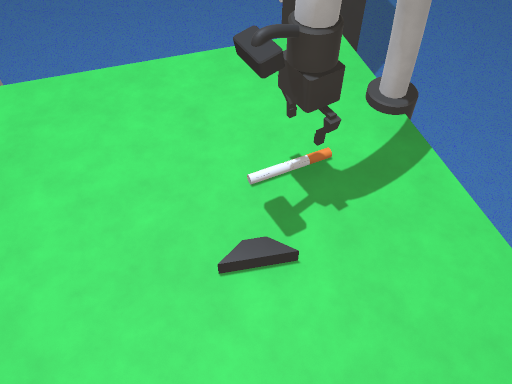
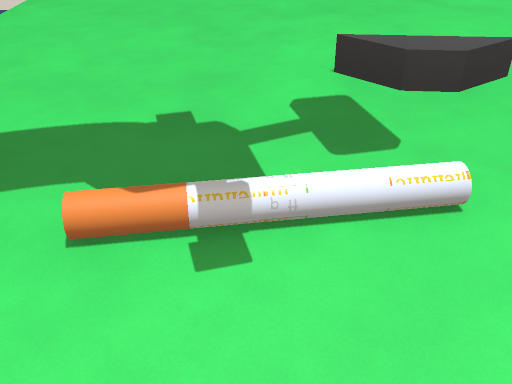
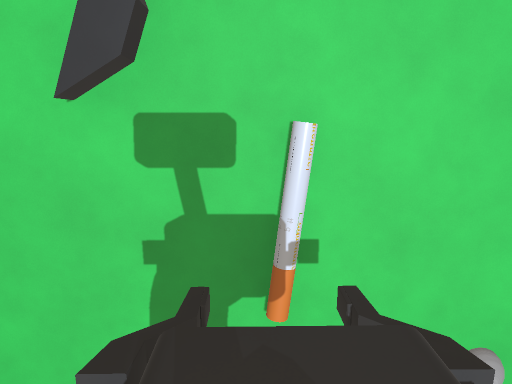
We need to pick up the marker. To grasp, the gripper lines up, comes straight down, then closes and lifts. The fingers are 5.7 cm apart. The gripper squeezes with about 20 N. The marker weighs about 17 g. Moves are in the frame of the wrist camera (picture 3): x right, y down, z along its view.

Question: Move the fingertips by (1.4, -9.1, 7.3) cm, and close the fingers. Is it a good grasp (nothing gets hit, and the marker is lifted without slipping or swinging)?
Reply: Yes.

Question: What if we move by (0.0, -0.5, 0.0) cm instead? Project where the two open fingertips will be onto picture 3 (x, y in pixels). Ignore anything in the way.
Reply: (210, 286) and (336, 285)

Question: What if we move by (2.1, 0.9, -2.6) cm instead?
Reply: (257, 343) and (410, 342)
